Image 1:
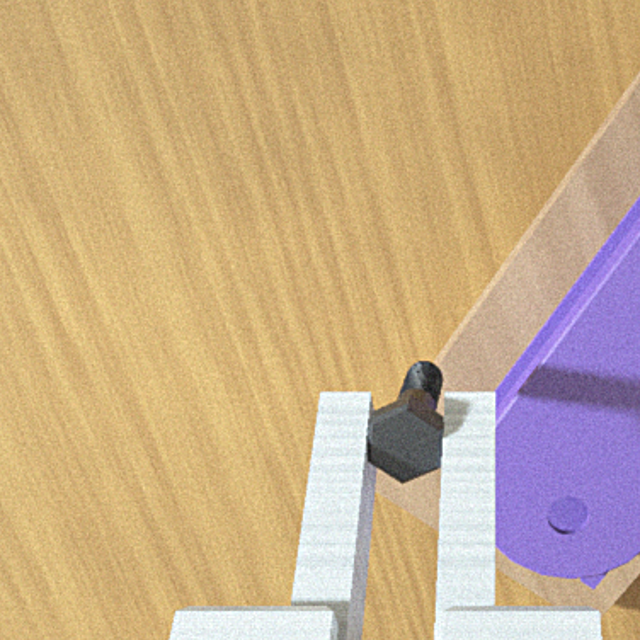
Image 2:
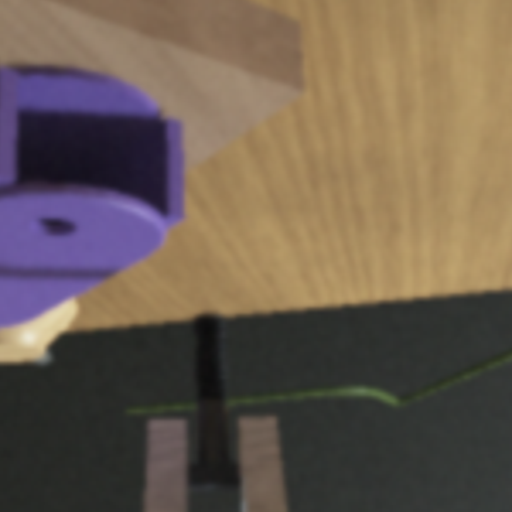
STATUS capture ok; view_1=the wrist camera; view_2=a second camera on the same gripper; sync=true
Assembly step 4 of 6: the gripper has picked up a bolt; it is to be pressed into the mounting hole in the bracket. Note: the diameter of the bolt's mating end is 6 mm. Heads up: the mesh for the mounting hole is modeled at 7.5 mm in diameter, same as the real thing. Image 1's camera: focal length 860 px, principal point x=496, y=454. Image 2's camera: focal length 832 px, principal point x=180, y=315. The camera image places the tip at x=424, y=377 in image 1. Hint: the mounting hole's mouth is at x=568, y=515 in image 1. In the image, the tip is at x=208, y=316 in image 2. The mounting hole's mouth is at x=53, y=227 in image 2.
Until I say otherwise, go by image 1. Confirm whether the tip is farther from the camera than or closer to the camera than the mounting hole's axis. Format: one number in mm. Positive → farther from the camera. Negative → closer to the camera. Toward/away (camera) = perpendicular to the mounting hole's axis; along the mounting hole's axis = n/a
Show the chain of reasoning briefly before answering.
Image 1: tip at x=424, y=377, mounting hole at x=568, y=515
Image 2: tip at x=208, y=316, mounting hole at x=53, y=227
Let g be the gap along the axis, d the offset away from image 1's camera, and s the offset to the right in image 1
s ≈ -23.8 mm
In image 1 it looks -25.5 mm out along the axis: 0.42 g + 0.89 d + 0.17 s = -25.5
In image 2 it looks 15.6 mm out along the axis: 0.93 g - 0.36 d + 0.08 s = 15.6
Solving: g = 8.0 mm, d = -27.9 mm
Answer: -27.9
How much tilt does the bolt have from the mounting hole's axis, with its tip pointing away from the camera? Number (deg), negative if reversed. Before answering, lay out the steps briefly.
If it were straight, the bolt would be seen about 16° from end-on
It's seen about 16° from end-on
Its back end leans 16 - 16 = 0°
Answer: 0
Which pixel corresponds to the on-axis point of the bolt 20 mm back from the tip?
x=413, y=416
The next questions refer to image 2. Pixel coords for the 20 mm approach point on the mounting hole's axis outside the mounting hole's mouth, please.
x=51, y=349
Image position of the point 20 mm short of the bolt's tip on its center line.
x=212, y=422
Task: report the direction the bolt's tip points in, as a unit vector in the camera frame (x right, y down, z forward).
[-0.02, -0.96, 0.26]
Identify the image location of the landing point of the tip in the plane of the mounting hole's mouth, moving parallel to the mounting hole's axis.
x=207, y=275
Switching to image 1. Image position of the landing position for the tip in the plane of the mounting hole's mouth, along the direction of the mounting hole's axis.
x=428, y=365
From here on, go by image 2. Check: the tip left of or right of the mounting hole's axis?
right
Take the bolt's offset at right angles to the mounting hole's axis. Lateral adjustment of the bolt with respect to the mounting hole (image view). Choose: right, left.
Left
